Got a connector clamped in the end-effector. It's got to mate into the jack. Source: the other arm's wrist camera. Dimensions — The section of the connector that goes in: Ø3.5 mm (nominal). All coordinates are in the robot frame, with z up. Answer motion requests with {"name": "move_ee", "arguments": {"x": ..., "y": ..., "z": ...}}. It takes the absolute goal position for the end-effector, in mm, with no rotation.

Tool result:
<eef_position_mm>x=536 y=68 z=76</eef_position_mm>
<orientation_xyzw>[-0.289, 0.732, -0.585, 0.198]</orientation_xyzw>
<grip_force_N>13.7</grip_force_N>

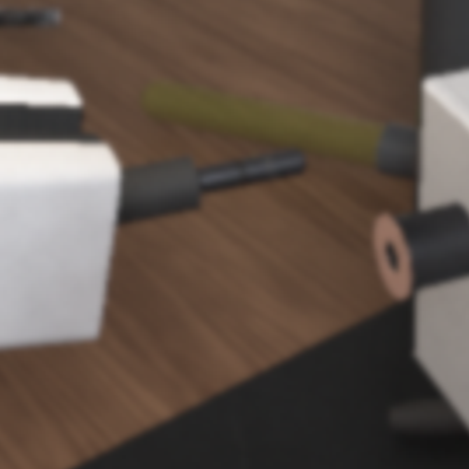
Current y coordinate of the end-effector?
68
